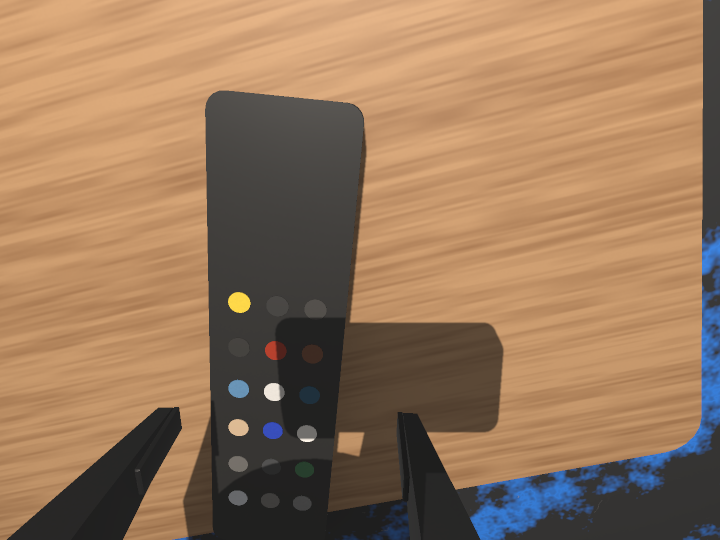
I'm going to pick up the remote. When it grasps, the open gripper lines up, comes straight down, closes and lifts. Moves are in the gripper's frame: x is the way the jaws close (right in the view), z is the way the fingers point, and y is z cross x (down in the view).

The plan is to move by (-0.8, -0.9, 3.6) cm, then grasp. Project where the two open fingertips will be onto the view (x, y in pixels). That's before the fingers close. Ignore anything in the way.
(193, 327) and (367, 331)

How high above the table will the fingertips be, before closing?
0.8 cm

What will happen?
It's held firmly, and lifts cleanly.

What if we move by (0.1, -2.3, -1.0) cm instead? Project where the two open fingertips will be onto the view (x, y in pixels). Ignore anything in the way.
(157, 363) and (406, 368)

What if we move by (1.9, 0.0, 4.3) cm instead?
(276, 343) and (440, 347)
